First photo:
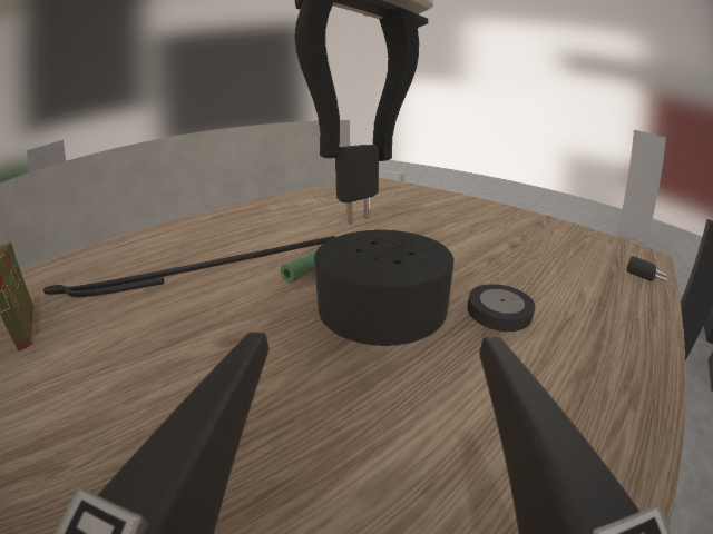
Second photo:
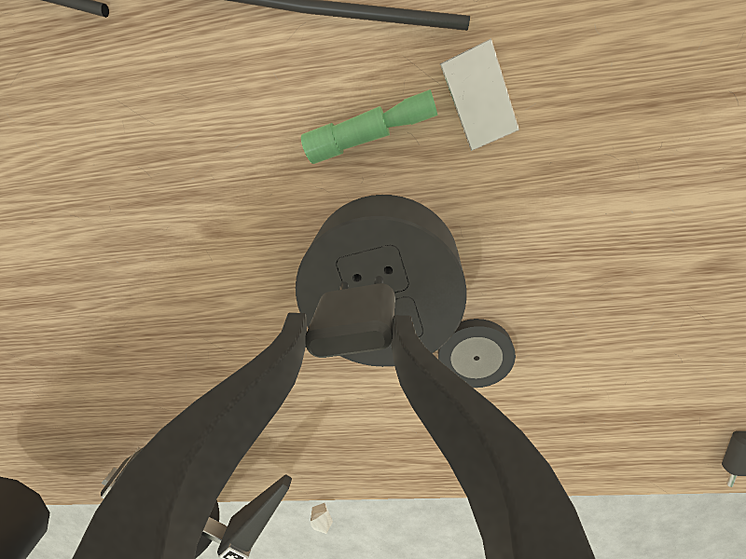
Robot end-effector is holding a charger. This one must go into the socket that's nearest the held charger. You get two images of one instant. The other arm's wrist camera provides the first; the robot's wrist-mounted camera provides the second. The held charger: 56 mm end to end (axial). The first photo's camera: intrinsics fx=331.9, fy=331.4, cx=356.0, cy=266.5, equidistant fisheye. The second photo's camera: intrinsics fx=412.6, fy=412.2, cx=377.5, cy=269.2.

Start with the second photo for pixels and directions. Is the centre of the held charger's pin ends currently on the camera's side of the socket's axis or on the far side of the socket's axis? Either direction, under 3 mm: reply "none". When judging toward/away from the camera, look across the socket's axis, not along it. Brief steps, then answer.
The second photo: tip at (361, 282), socket at (372, 274)
The first photo: tip at (358, 220), socket at (366, 246)
Let g be the gap along the axis, d the offset away from the second photo's camera, and s the offset to the right in the second photo
s ≈ -4.9 mm
In the second photo it looks 5.2 mm out along the axis: 0.45 g + 0.9 d + 0.02 s = 5.2
In the first photo it looks 19.3 mm out along the axis: 0.93 g - 0.34 d + 0.15 s = 19.3
Solving: g = 20.0 mm, d = -4.1 mm
Final answer: camera's side
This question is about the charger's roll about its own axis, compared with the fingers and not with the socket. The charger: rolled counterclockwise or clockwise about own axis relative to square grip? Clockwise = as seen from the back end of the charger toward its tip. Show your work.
Across its tip, its midline runs from (341, 285) to (383, 278)
Square in the fingers, that would run from (340, 280) to (383, 283)
So it's rolled about 16° counterclockwise
Final answer: counterclockwise
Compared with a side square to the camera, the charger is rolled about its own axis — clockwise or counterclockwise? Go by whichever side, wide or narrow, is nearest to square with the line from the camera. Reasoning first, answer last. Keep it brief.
Across its tip, its midline runs from (341, 285) to (383, 278)
Square to the camera, that would run from (340, 276) to (383, 287)
So it's rolled about 26° counterclockwise
Final answer: counterclockwise
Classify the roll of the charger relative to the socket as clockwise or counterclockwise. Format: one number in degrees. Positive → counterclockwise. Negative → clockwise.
-4
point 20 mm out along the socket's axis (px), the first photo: (366, 221)
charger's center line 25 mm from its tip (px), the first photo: (358, 188)
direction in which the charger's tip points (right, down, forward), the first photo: [0.01, 0.90, 0.43]
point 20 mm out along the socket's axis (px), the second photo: (369, 290)
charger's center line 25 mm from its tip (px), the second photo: (356, 305)
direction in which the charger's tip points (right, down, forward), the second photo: [0.08, -0.43, 0.90]
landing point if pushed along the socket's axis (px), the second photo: (365, 266)
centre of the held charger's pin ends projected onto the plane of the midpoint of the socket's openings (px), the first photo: (358, 245)
